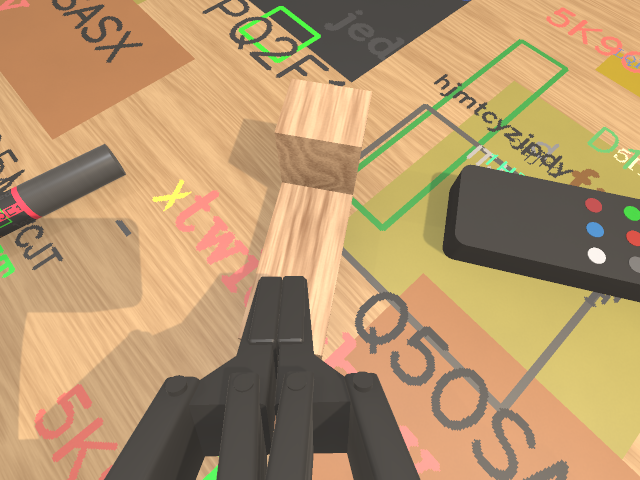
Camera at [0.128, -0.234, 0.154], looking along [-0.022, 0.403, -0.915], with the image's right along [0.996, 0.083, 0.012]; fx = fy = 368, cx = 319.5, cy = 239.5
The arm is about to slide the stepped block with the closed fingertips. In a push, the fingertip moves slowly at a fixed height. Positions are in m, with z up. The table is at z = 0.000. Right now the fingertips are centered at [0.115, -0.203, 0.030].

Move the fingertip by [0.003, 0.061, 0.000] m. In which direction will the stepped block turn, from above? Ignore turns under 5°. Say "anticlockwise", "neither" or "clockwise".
neither

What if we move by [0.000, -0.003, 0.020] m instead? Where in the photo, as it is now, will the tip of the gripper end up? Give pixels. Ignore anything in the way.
[276, 297]

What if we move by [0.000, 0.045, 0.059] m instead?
[288, 62]

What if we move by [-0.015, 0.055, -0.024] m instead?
[270, 195]

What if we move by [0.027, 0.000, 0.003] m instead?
[363, 307]
